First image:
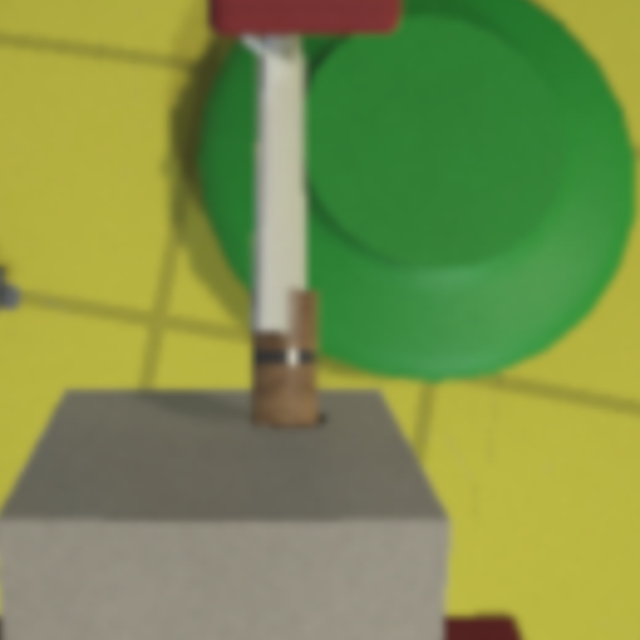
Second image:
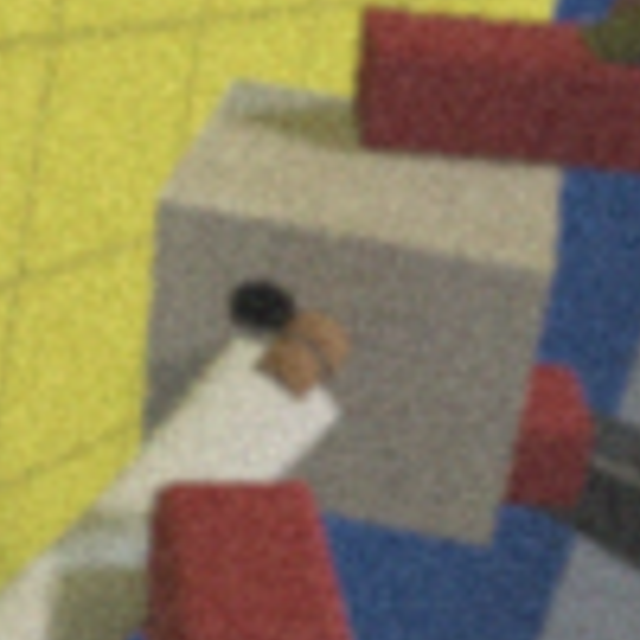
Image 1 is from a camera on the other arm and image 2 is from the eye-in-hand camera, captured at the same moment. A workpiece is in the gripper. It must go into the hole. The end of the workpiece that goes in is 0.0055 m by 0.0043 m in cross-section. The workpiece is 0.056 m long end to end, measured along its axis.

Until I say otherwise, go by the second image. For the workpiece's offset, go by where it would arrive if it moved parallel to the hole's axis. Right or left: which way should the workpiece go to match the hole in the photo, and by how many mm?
Left, 5.1 mm
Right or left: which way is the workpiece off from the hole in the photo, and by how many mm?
Right, 5.1 mm
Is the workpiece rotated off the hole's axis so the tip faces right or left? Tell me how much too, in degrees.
12° right
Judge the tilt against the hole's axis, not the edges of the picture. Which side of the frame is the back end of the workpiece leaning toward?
Left
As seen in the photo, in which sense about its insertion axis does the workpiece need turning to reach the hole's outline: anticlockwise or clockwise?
anticlockwise
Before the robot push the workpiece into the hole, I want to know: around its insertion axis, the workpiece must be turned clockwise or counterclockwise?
Counterclockwise
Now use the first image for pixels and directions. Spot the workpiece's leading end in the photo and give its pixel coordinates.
[279, 424]
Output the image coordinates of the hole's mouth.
[289, 418]
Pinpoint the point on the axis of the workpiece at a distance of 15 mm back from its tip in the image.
[280, 218]
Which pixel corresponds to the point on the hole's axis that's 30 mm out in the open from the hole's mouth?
[293, 23]
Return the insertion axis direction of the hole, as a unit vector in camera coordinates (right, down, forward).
[0.00, 0.96, 0.27]
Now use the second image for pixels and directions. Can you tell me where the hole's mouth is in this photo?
[261, 312]
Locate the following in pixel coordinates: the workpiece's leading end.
[318, 340]
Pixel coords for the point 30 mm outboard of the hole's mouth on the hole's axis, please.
[157, 538]
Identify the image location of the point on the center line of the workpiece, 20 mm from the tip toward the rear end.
[204, 467]
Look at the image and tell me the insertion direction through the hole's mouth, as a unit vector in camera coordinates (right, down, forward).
[0.35, -0.43, 0.83]
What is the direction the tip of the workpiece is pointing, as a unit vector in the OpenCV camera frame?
[0.54, -0.38, 0.75]
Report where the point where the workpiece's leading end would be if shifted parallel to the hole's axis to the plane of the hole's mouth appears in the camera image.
[320, 334]
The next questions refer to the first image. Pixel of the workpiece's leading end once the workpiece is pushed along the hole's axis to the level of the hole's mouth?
[279, 436]
